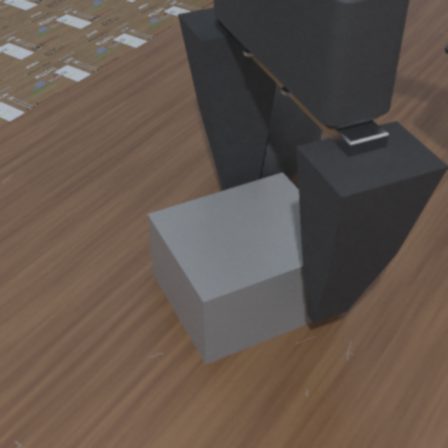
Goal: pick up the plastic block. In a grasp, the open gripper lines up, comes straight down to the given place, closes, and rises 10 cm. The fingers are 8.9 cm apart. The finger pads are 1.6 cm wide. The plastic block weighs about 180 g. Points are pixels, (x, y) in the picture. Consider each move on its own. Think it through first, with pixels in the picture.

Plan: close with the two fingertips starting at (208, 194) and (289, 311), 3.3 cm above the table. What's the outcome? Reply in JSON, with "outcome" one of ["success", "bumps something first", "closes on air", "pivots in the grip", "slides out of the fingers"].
Way in: clear.
The fingers overlap it by 0.9 cm from their tips.
Width at the pads: 6.4 cm
Once gripped, the pads press on it head-on.
Weight: about 180 g
Center of mass: (246, 262), 0.2 cm horizontally from the middle of where it's gripped
The pads can hold that.
Answer: {"outcome": "success"}

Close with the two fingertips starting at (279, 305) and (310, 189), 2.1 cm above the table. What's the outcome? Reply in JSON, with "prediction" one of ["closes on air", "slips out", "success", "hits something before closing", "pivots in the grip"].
Way in: a finger hits the plastic block at (282, 274).
Answer: {"prediction": "hits something before closing"}
